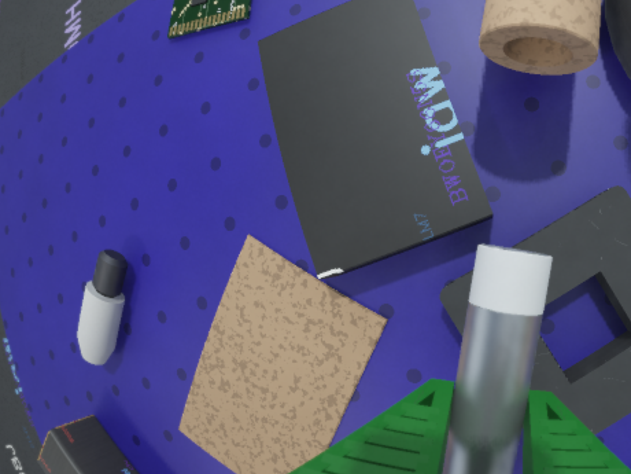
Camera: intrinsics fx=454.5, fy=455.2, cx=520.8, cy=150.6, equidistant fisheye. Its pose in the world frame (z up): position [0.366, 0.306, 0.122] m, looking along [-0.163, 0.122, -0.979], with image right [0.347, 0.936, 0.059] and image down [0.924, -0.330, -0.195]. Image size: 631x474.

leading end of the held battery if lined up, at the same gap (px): (514, 249)
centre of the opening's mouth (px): (537, 53)

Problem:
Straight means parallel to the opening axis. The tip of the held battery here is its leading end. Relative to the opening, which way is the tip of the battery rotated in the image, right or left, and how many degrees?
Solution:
Right, 3 degrees

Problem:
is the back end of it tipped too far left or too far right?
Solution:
left

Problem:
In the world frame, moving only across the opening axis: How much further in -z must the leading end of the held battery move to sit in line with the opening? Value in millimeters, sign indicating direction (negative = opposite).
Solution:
+3.5

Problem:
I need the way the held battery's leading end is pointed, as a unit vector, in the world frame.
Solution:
[-0.87, 0.50, 0.01]

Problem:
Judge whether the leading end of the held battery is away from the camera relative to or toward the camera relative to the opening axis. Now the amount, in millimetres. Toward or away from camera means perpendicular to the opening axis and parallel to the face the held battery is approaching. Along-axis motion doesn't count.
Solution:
toward, 3.5 mm

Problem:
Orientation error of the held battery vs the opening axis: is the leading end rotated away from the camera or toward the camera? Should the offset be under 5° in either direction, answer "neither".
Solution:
neither
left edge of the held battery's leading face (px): (478, 243)
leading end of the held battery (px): (515, 249)
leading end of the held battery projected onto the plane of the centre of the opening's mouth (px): (539, 46)
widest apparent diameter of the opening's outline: 70 px
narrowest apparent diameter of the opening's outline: 28 px
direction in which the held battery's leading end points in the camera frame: [0.16, -0.97, 0.19]
